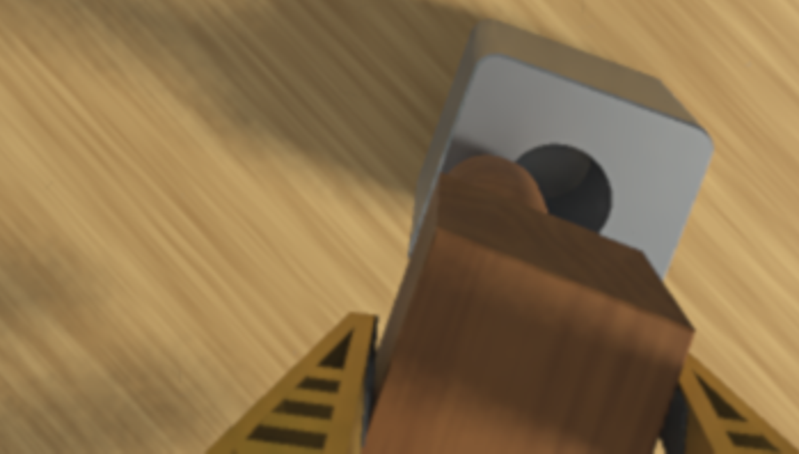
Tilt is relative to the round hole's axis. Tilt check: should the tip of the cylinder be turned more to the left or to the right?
right
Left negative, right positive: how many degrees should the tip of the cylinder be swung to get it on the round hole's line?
2°
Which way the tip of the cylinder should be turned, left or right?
It should be turned to the right.
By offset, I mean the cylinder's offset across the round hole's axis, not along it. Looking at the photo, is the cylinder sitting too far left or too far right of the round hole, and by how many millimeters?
Too far left, 19 mm
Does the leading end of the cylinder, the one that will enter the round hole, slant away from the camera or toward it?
away
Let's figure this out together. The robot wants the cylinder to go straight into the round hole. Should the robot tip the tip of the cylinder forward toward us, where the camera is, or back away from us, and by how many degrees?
Forward toward us, 7 degrees.
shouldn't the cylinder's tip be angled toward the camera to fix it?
yes
